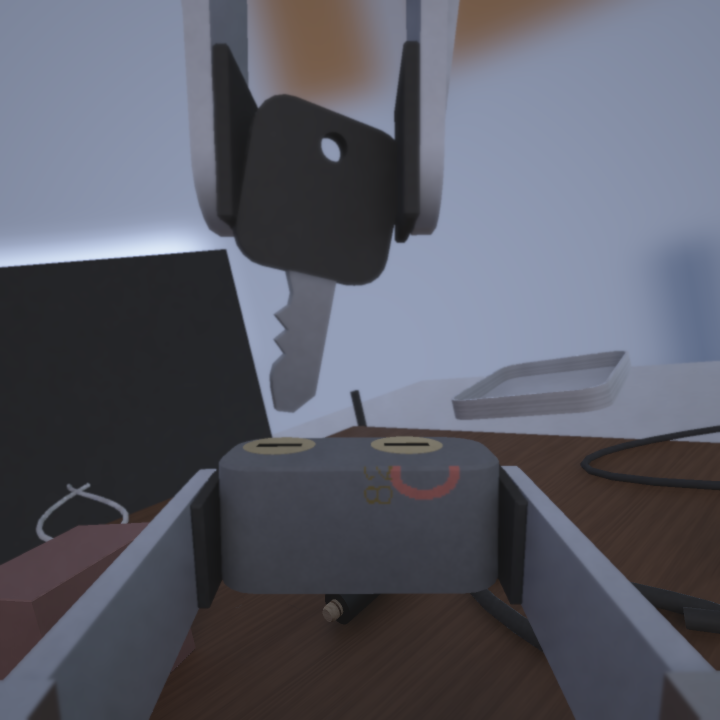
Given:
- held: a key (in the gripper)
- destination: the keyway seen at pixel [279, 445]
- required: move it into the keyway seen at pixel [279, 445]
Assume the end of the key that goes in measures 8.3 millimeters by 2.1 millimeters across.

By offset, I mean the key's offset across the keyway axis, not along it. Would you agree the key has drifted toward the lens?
Yes
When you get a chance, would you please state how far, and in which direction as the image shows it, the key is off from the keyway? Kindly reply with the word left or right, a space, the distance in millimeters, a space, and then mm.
right 1 mm
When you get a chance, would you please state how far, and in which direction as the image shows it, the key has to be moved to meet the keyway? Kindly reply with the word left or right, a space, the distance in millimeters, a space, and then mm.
left 1 mm
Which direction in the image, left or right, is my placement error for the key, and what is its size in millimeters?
Right, 1 mm
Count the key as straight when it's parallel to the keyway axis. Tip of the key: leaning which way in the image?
Left
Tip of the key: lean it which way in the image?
Right
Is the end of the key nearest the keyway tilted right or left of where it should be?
left
